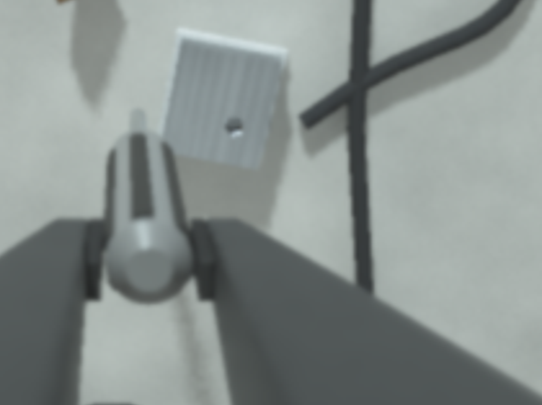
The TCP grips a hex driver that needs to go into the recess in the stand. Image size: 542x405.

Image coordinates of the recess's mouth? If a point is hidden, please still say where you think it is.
(233, 126)
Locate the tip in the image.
(137, 115)
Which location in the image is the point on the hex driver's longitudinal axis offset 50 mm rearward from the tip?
(140, 160)
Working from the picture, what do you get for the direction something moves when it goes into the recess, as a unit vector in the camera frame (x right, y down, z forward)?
[0.07, -0.37, 0.92]
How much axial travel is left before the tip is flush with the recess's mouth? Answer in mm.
14.3 mm
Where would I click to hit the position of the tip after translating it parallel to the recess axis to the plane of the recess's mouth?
(140, 99)
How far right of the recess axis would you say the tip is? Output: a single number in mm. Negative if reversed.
-23.8
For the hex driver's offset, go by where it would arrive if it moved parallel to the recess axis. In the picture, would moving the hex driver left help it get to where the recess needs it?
No
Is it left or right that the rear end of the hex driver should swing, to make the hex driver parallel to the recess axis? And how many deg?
Left, 4 degrees
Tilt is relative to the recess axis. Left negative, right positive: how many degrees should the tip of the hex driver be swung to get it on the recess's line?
4°
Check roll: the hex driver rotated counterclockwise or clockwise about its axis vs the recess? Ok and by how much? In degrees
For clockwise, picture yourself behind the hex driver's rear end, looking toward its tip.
Hard to tell from this view: somewhere between 19 degrees clockwise and 20 degrees counterclockwise. A closer look or another angle would help.
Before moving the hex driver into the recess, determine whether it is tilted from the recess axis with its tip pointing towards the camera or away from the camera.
Away
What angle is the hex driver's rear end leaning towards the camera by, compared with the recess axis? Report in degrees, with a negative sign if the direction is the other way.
6
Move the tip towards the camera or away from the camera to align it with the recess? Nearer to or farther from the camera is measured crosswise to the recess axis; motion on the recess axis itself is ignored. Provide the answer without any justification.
Away
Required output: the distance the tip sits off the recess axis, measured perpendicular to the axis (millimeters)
24.4 mm
